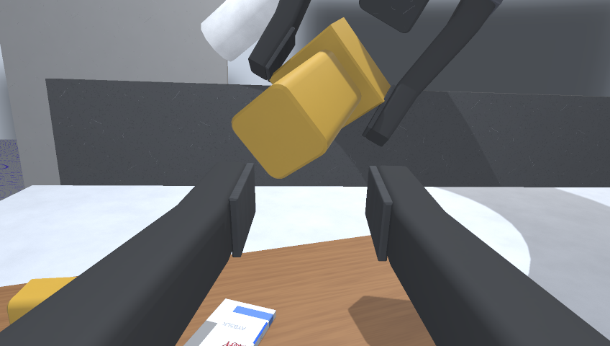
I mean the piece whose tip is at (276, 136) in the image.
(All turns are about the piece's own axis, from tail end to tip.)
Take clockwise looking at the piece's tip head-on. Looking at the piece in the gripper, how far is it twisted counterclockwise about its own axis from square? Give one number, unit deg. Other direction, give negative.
-26
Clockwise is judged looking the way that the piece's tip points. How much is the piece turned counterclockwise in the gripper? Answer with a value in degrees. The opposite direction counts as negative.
26
